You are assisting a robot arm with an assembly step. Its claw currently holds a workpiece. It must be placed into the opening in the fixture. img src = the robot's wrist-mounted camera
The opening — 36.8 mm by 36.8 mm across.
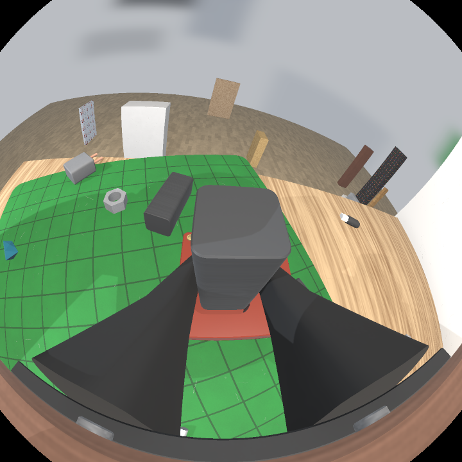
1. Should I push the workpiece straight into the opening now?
Yes. It's lined up and straight, so push it straight in.
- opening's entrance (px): (220, 286)
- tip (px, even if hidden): (223, 287)
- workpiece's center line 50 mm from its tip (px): (233, 248)
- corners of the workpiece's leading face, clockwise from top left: (202, 267), (244, 268), (247, 308), (201, 308)
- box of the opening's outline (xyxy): [191, 260, 251, 313]
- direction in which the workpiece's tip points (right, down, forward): [-0.11, 0.59, 0.80]
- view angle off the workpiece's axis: 19°
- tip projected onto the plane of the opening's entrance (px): (223, 288)
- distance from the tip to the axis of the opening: 2.2 mm
